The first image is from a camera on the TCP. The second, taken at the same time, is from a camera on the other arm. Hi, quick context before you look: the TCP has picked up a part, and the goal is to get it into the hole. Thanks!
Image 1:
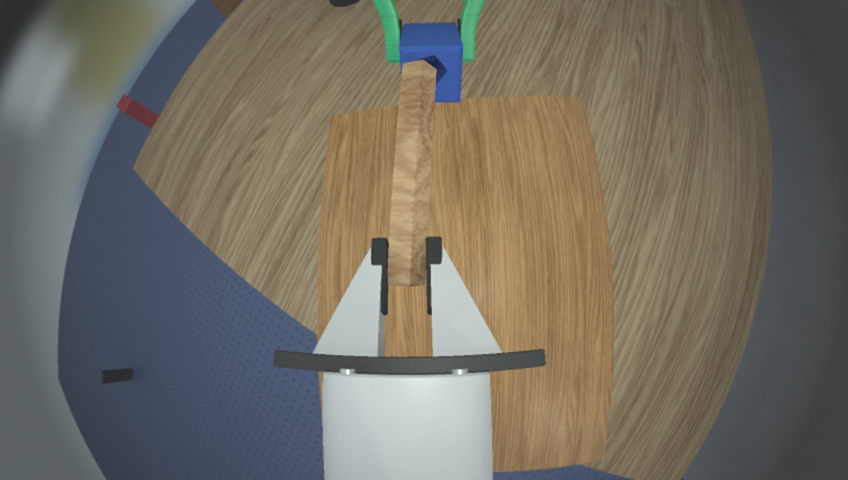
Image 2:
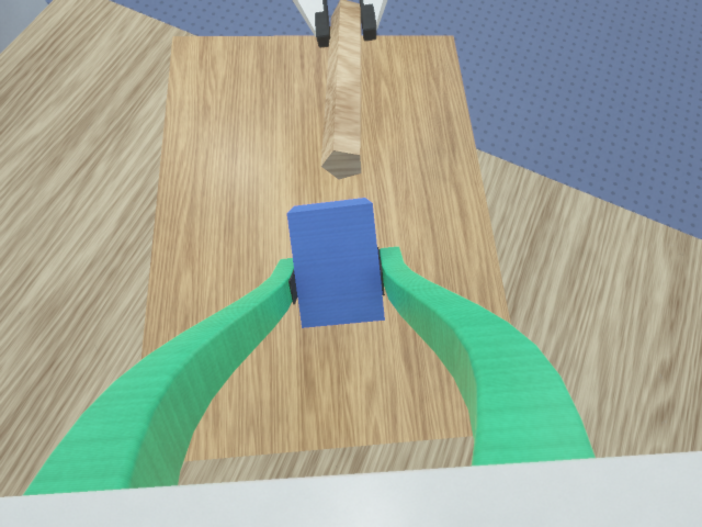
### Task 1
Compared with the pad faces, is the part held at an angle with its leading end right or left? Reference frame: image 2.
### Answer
Left
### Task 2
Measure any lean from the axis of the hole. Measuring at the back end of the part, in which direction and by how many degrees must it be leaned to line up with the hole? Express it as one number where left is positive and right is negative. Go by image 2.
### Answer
+7°
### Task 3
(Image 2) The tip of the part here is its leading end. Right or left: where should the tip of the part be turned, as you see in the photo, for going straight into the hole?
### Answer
right
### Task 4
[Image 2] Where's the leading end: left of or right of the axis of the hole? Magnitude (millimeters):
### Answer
Right, 4 mm
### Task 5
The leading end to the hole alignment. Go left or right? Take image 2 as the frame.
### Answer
Left
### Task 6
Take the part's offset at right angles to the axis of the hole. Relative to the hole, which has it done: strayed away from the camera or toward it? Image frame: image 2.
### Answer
toward
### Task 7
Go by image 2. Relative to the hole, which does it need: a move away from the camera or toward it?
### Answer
away
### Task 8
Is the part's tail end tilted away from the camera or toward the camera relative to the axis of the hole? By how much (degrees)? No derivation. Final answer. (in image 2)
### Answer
Away, 33 degrees
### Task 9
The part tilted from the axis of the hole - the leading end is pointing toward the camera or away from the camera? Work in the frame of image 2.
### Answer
Toward
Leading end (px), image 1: (418, 68)
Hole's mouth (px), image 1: (428, 71)
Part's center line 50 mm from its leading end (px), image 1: (410, 177)
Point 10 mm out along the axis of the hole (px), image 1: (429, 80)
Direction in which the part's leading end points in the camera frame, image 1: [0.05, -1.00, 0.01]
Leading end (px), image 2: (342, 165)
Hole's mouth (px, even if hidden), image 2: (336, 203)
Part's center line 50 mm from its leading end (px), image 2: (345, 74)
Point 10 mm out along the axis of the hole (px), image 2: (333, 176)
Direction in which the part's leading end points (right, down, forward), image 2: [-0.01, 0.89, -0.46]
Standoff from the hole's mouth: 12 mm
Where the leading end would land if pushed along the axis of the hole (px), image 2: (346, 200)
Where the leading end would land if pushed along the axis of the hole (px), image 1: (418, 58)
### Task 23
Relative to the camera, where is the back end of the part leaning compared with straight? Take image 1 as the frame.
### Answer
Away from the camera
